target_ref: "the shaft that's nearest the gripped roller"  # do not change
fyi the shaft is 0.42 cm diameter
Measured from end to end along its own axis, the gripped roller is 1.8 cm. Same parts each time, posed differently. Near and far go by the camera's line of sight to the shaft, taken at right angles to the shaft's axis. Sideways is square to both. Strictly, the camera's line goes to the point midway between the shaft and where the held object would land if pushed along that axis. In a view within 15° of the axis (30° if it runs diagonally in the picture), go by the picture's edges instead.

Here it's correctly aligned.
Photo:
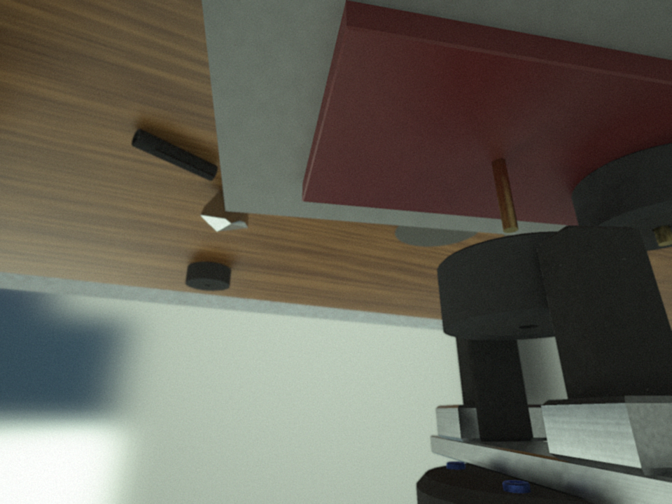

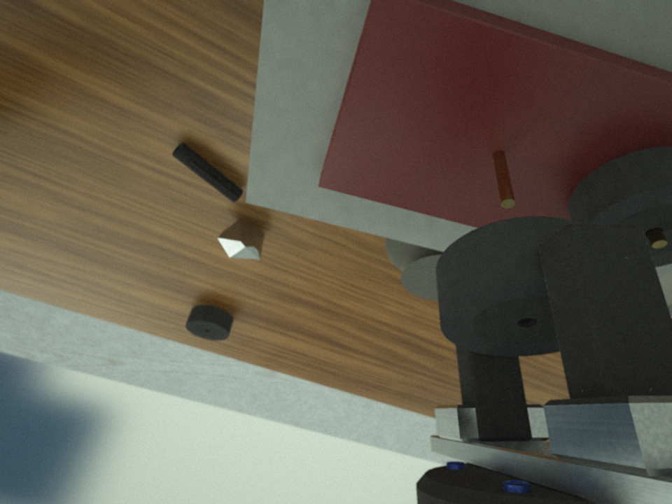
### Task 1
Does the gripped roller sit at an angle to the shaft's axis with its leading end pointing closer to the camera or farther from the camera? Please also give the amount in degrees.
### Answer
1° closer
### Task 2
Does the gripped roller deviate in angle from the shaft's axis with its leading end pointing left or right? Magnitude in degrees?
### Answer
2° left
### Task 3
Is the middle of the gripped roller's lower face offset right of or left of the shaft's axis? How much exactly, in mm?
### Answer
1.4 mm left
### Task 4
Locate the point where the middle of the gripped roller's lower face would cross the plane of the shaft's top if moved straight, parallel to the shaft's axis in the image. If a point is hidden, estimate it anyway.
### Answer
[504, 210]
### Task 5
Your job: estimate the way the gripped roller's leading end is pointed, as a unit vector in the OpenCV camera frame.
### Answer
[0.08, -0.79, 0.60]

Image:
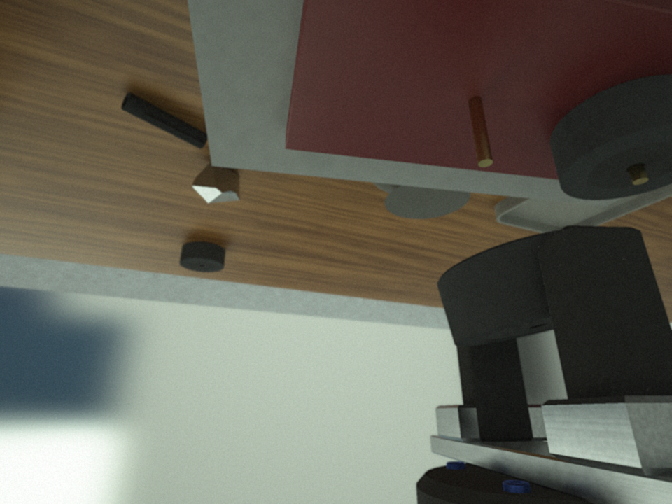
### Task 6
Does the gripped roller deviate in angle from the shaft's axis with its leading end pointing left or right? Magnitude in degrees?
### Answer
10° left
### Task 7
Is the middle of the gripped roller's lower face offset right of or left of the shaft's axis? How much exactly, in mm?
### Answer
2.9 mm right
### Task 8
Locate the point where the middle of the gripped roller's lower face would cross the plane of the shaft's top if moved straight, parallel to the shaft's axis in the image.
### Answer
[497, 173]
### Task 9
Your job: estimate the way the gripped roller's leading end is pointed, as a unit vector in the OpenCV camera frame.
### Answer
[-0.18, -0.91, 0.38]

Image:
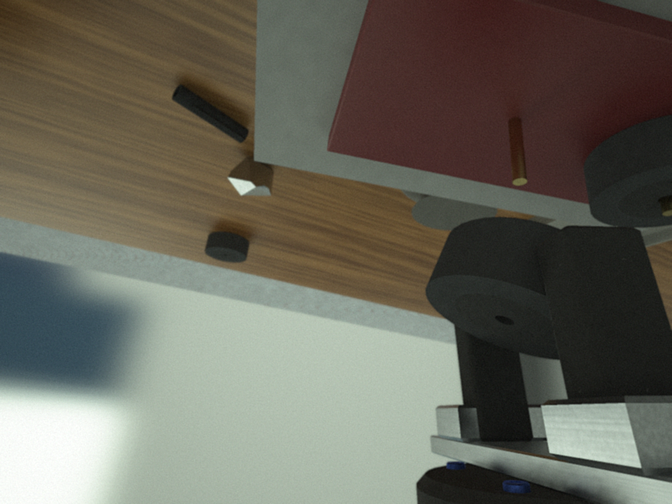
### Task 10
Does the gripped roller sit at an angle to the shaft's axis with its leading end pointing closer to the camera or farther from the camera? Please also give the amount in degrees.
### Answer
11° farther
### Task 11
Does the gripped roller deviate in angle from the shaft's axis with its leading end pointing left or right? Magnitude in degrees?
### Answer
18° right
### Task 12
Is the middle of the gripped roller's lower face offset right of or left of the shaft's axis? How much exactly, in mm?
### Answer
0.9 mm left
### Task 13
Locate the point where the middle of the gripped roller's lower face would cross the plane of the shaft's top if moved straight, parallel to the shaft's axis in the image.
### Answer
[516, 179]
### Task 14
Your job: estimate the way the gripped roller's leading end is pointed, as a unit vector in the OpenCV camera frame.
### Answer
[0.45, -0.82, 0.37]

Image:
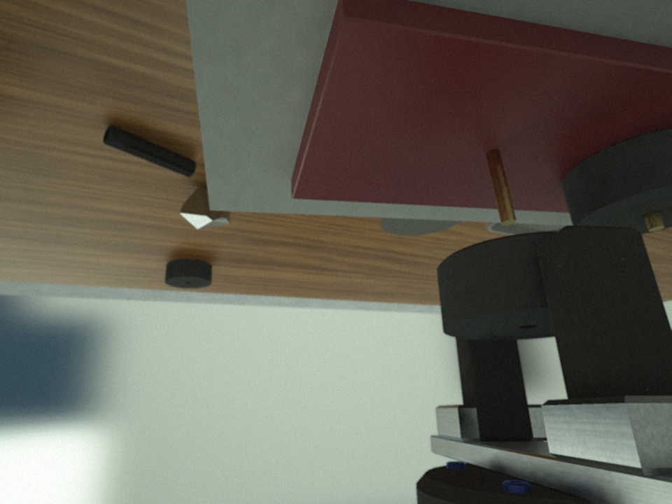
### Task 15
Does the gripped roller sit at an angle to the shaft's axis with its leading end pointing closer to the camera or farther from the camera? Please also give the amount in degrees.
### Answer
3° farther
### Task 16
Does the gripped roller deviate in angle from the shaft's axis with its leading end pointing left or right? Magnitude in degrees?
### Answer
2° right
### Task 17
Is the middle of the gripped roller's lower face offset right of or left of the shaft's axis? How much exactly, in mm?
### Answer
0.3 mm left
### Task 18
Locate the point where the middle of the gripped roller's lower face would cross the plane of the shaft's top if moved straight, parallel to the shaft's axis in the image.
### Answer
[508, 224]
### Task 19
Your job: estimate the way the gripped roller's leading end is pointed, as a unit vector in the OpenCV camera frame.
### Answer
[0.00, -0.93, 0.38]
